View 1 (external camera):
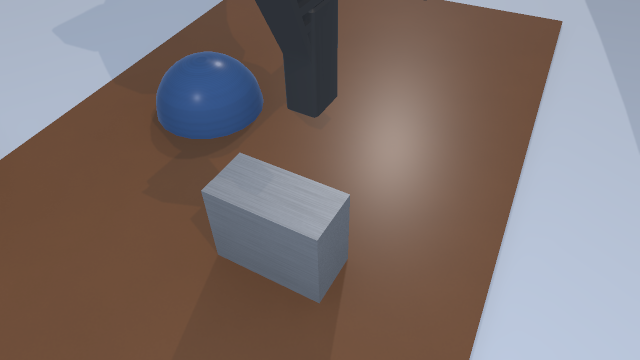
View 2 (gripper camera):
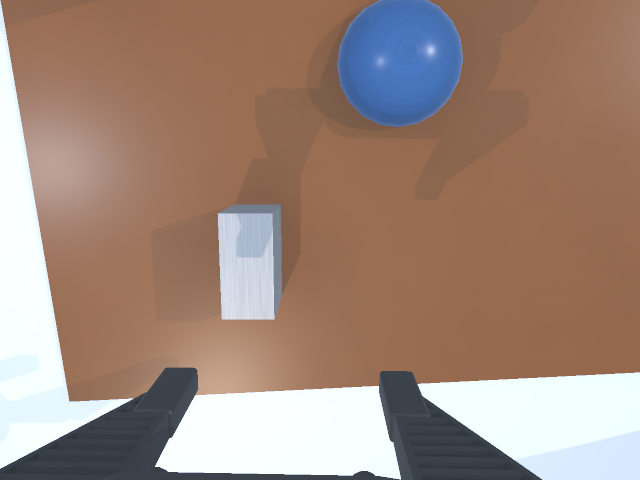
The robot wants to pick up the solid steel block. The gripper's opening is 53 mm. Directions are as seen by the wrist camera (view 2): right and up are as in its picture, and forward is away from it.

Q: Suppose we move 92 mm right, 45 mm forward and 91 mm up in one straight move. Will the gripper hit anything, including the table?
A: No
